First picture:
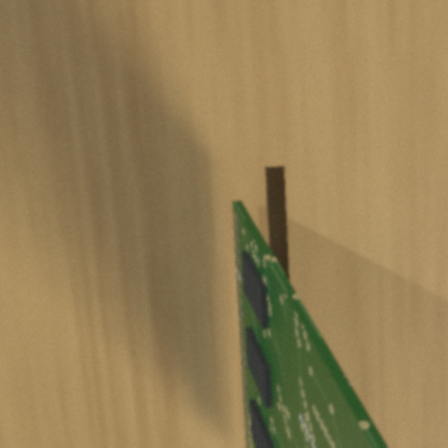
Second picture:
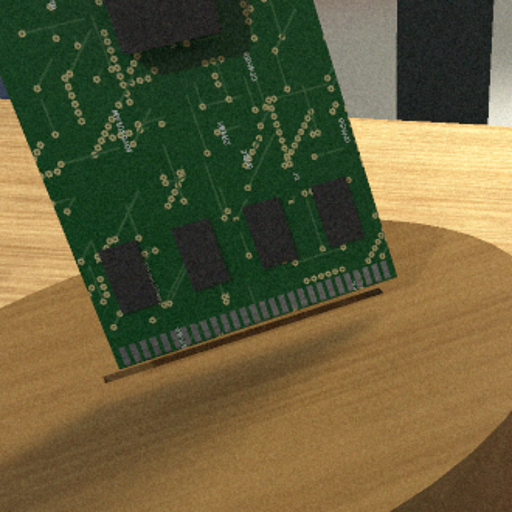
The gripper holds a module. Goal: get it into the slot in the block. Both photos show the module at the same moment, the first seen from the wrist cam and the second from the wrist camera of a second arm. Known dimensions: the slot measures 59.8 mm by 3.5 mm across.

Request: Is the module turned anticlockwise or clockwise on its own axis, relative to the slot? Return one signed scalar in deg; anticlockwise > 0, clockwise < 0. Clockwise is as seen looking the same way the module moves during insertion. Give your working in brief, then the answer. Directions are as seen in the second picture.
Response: Across its leading end, its midline runs from (124,367) to (392,278)
Matched to the slot, that would run from (124,367) to (392,278)
So it's rolled about 0°
Answer: 0
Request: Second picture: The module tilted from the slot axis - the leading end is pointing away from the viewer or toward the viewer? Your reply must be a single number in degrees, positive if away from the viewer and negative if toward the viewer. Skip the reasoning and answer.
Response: -16
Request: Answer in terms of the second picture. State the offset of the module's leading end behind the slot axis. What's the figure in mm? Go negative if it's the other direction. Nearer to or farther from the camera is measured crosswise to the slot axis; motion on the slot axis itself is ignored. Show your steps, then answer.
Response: The second picture: leading end at (262,321), slot at (247,333)
The first picture: leading end at (244,348), slot at (281,317)
Let g be the gap along the axis, d the offset away from the second picture's camera, and s the offset to the right in the second picture
s ≈ 3.7 mm
In the second picture it looks 1.5 mm out along the axis: 0.91 g + 0.41 d = 1.5
In the first picture it looks -6.8 mm across the axis (right is positive): 1.0 d - 0.05 s = -6.8
Solving: g = 4.6 mm, d = -6.6 mm
Answer: -6.6
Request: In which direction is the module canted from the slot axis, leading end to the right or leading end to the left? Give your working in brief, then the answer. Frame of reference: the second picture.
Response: Leading end at (262,321)
50 mm back along its center line: (172,66)
If it were straight, that would be at (183,65)
The difference has a component of 9.7 px to the left
At about 5.68 px/mm, that's 9.7 / 5.68 = 1.7 mm
Its tail end leans asin(1.7 / 50) = 2° that way, so its leading end points to the right
Answer: Right
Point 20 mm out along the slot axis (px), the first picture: (282,385)
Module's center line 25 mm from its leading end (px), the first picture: (283,435)
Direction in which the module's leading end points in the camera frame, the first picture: [-0.29, -0.26, 0.92]
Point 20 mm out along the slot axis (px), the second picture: (218,244)
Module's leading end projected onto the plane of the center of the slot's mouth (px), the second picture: (269,341)
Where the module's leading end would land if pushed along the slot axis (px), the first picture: (245,334)
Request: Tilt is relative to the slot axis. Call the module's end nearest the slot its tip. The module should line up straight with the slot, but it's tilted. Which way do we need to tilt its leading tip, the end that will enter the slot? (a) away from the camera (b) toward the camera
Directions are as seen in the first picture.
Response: b
